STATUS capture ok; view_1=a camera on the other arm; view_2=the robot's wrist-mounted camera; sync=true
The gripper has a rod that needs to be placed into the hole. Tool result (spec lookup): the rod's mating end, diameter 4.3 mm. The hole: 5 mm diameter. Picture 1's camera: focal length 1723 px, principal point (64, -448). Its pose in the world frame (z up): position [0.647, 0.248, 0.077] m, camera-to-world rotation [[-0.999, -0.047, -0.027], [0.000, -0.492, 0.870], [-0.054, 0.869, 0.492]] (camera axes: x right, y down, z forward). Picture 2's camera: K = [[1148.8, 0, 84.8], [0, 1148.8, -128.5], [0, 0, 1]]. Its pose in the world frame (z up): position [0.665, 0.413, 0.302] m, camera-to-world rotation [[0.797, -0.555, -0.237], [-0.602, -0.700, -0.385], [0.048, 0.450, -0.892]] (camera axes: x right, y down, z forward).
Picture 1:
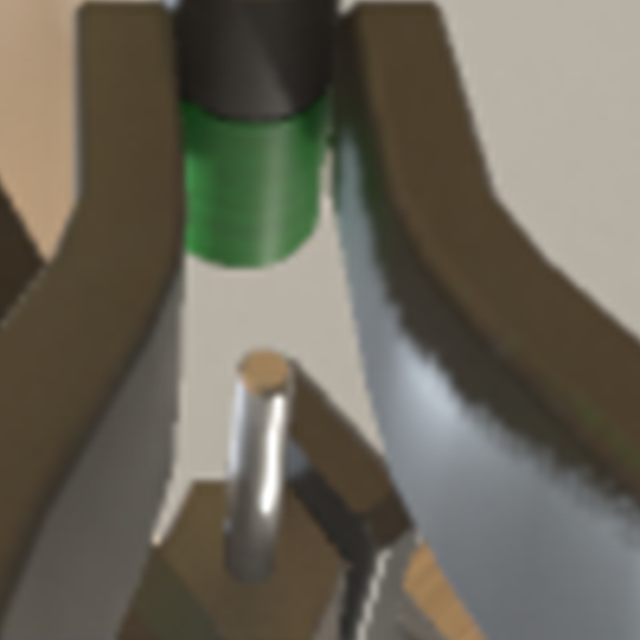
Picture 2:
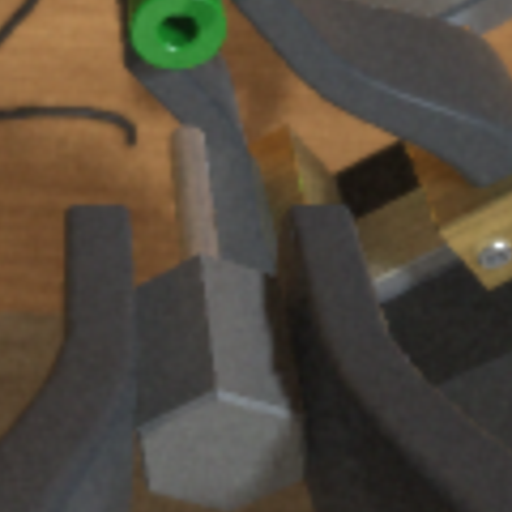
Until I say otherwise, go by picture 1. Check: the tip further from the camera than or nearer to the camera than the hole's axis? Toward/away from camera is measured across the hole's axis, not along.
Nearer
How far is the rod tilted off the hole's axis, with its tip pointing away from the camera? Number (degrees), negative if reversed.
0
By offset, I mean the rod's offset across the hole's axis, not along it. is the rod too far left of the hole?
no
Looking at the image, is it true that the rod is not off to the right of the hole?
No
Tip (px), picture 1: (266, 368)
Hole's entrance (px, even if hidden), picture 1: (235, 202)
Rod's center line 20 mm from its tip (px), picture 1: (252, 522)
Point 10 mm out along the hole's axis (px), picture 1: (229, 290)
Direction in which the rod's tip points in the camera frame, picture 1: [0.00, -0.87, -0.49]
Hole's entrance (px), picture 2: (178, 32)
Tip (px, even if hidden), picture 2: (185, 136)
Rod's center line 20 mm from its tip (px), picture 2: (201, 268)
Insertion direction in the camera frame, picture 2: [0.00, -0.48, 0.88]
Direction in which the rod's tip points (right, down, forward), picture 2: [0.00, -0.48, 0.88]
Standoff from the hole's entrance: 14.2 mm
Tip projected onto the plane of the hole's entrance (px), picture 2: (177, 61)
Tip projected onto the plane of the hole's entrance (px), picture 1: (277, 244)
